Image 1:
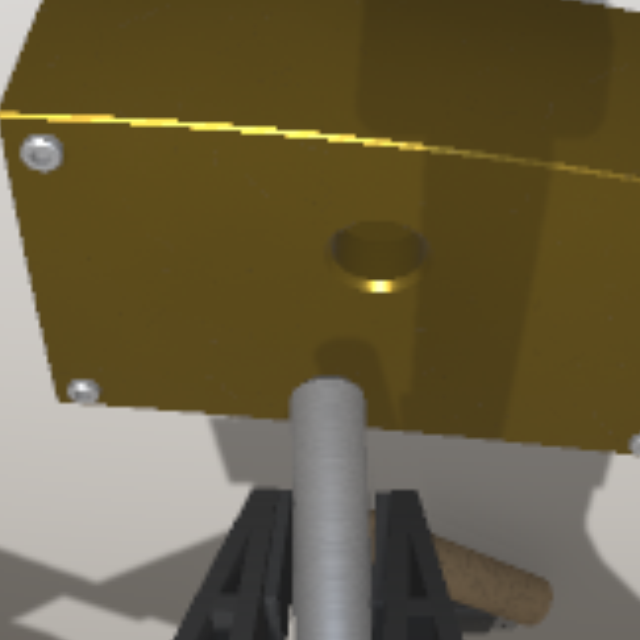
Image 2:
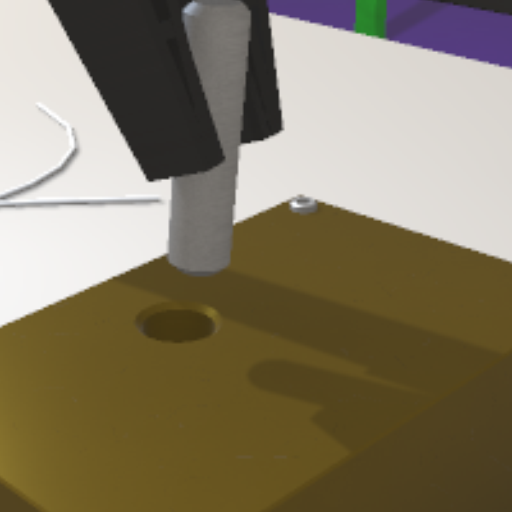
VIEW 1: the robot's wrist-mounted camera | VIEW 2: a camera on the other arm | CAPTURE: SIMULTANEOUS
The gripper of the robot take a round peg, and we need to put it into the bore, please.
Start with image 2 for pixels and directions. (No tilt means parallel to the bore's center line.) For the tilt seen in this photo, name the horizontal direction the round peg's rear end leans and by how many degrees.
Right, 5°
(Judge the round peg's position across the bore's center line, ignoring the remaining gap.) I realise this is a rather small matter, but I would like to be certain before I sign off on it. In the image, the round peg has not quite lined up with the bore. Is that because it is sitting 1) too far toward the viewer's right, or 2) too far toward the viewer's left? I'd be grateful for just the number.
1
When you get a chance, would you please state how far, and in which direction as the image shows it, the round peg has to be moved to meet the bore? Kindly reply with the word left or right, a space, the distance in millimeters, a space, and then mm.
left 3 mm
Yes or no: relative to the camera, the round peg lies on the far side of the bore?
No
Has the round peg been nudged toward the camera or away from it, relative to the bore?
Toward it
